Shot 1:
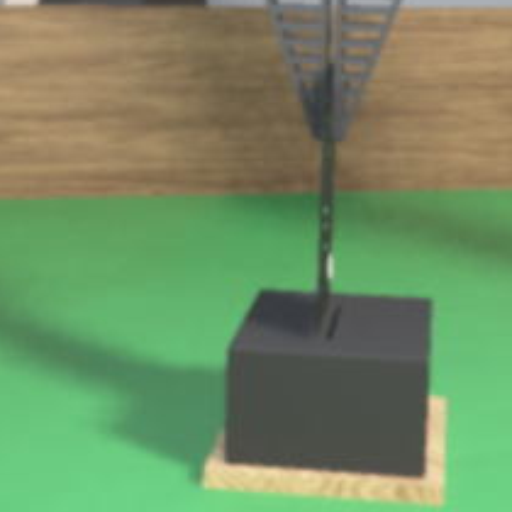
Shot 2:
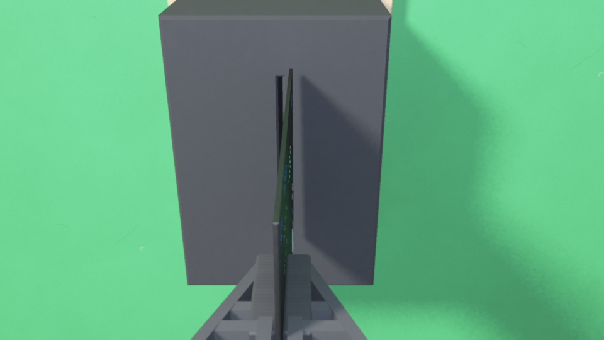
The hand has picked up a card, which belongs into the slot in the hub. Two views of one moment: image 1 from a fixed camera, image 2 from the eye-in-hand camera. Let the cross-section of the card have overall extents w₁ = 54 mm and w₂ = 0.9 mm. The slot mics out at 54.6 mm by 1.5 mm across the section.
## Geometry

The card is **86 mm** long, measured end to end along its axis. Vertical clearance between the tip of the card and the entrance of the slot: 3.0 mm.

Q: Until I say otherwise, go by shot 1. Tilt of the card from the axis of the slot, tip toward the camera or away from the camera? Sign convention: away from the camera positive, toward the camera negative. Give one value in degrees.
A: 1

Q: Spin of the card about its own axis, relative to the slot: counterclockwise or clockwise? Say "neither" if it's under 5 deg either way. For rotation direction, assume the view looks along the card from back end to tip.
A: neither

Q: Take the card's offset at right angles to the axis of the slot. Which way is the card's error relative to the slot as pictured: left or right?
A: Left

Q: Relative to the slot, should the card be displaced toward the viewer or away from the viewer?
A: Away from the viewer
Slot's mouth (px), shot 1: (333, 320)
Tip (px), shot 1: (323, 314)
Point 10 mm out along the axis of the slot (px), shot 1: (333, 292)
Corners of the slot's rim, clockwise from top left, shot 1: (336, 304), (340, 304), (329, 339), (325, 338)
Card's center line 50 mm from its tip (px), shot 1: (328, 169)
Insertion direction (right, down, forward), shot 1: [-0.01, 0.99, 0.11]
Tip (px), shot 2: (291, 156)
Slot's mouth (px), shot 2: (281, 163)
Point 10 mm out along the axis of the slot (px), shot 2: (280, 177)
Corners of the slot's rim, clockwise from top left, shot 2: (277, 80), (282, 80), (285, 235), (280, 235)
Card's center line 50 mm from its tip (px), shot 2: (286, 246)
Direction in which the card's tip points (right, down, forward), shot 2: [0.01, -0.42, 0.91]
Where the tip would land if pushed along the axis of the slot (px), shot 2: (291, 152)
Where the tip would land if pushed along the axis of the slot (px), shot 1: (323, 322)

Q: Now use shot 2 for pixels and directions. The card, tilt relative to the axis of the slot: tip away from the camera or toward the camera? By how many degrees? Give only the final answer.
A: Away, 1 deg

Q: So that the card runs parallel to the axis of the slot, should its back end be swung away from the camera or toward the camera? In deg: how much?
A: Away, 1 deg
